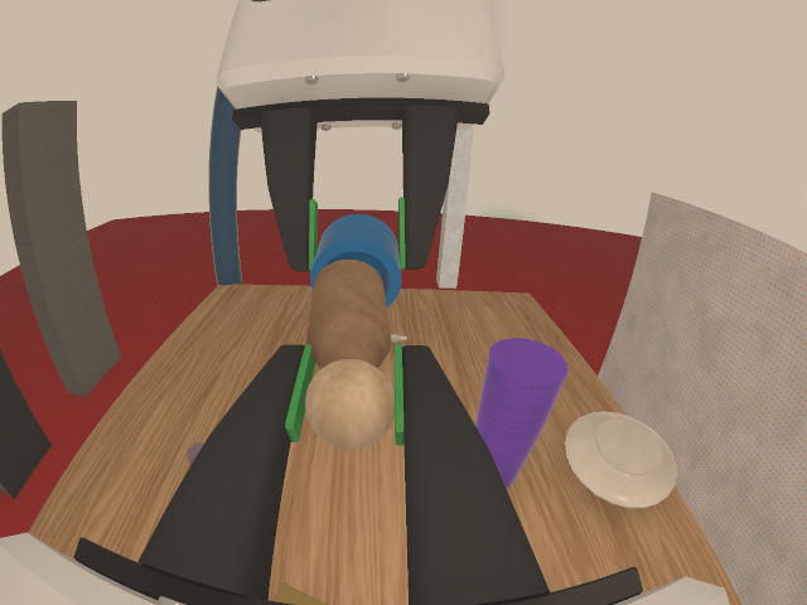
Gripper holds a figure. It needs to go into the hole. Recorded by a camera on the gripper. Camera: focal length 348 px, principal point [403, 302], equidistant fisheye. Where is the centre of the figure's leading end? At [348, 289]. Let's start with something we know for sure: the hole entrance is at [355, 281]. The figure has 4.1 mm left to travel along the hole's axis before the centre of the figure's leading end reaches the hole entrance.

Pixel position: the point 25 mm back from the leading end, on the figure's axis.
[348, 337]
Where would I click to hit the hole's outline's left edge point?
[321, 278]
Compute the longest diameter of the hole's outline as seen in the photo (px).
69 px
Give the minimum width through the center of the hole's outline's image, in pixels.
58 px
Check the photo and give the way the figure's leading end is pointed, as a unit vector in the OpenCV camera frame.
[-0.13, -0.59, 0.80]
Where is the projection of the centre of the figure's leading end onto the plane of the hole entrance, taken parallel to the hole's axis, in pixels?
[349, 282]
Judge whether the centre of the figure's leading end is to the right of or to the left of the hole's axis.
Left
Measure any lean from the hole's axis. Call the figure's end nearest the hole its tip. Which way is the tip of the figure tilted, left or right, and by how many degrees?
Left, 4 degrees
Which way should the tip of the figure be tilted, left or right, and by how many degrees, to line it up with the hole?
Right, 4 degrees
